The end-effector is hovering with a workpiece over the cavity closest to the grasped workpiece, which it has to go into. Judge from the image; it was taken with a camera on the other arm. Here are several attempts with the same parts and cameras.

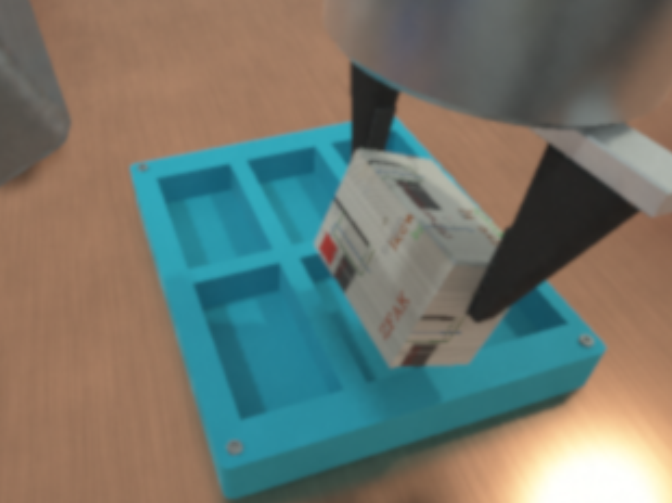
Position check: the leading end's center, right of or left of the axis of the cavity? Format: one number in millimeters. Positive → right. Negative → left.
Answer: 3.4
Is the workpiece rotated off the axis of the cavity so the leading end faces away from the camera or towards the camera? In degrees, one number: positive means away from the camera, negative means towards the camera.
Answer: -13
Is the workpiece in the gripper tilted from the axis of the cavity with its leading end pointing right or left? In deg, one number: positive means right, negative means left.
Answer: -16
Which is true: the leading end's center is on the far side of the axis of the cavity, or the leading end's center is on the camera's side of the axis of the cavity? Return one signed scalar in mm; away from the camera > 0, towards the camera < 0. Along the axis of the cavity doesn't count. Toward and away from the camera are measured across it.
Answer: -12.5
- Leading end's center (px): [384, 302]

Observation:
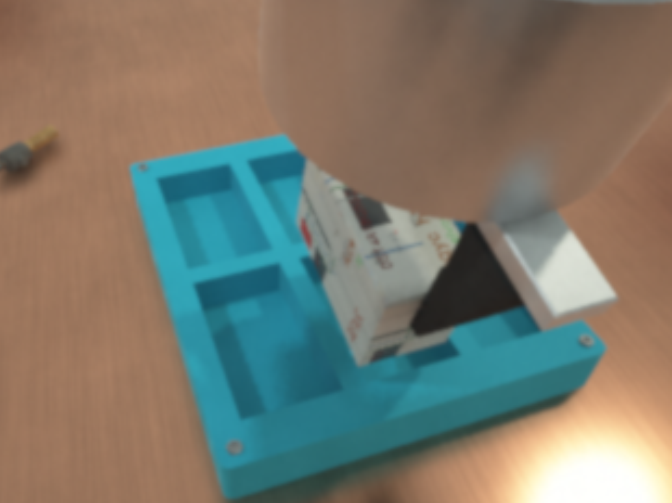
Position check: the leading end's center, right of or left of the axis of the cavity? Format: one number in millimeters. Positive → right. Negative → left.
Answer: -3.7
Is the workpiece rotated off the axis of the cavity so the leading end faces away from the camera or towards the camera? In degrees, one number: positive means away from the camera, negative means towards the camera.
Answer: 12
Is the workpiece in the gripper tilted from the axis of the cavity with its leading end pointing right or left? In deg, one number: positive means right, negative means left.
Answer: -7
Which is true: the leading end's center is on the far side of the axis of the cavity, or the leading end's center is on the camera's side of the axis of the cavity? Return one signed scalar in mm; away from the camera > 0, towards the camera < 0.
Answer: -5.3
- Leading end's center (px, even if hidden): [366, 280]

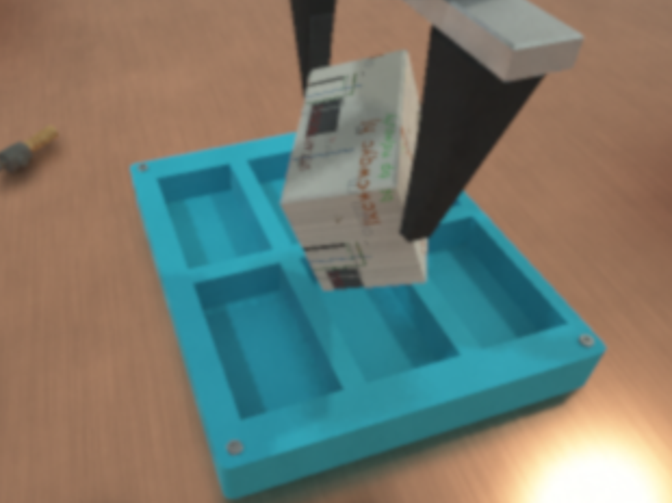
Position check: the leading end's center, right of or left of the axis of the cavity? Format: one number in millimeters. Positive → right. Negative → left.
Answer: -2.3
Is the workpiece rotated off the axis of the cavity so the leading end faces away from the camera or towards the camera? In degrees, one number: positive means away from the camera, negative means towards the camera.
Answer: 9
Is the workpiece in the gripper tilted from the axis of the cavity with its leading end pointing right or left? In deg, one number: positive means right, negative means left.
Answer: 19
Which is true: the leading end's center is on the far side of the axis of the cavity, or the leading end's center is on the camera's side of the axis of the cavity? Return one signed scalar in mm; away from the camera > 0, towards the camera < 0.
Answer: 1.3
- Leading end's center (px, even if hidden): [380, 216]

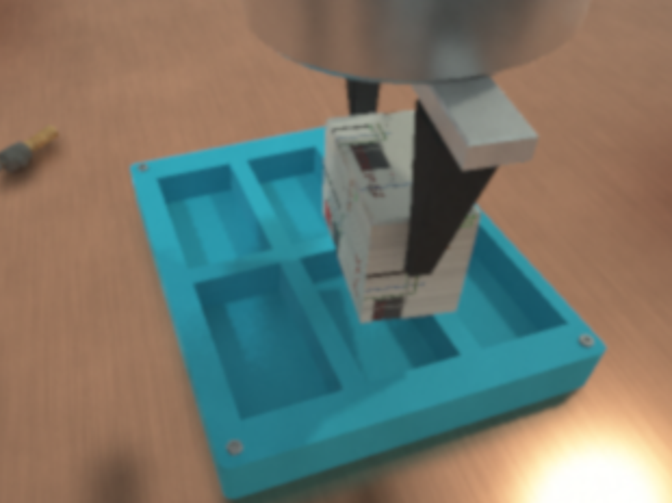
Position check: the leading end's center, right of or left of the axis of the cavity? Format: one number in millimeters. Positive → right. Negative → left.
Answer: 0.4
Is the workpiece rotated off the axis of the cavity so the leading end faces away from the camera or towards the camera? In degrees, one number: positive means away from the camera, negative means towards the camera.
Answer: -2
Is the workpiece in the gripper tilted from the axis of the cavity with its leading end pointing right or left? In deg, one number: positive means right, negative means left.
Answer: 1
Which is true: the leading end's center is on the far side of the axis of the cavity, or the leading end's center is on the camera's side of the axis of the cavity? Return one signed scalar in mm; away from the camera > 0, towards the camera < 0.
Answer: 2.7
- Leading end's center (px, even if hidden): [382, 258]

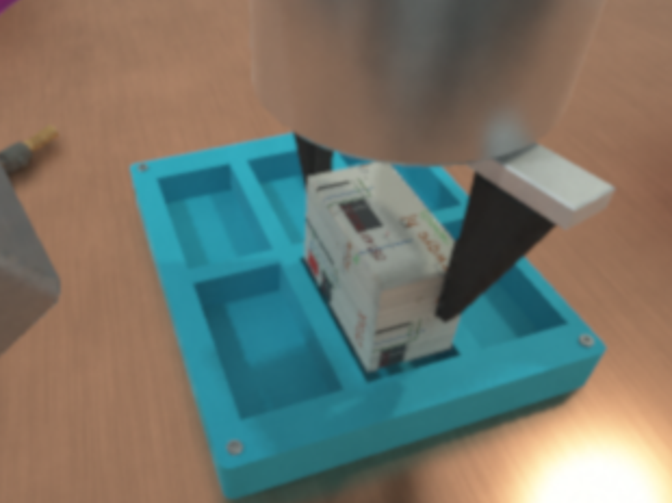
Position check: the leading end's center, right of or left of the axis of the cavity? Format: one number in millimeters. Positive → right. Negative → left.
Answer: -0.8
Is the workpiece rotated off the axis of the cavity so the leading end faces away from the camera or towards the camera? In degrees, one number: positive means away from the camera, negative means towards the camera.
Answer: 0
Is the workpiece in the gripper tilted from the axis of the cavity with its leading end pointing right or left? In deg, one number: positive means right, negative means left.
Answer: 0
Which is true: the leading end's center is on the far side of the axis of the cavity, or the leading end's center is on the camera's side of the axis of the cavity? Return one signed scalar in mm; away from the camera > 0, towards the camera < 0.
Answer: 0.4
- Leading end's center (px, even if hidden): [371, 301]
